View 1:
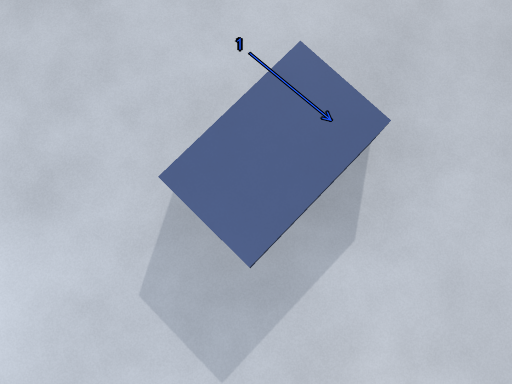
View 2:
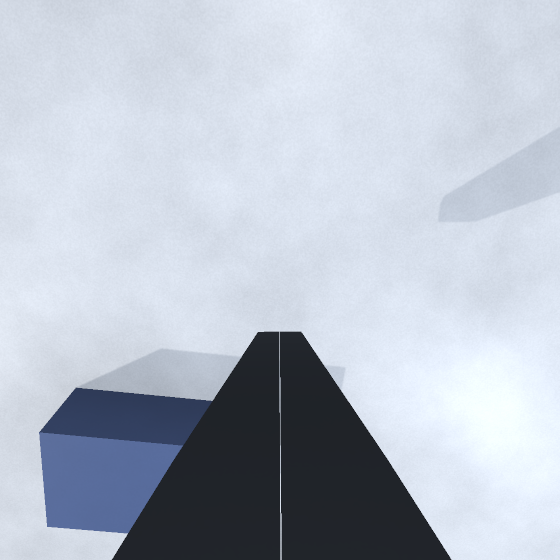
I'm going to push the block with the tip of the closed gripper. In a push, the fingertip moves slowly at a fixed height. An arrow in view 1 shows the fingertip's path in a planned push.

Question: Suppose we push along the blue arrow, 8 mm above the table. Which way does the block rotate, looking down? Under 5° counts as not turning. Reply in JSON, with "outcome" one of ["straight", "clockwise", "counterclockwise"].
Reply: {"outcome": "clockwise"}
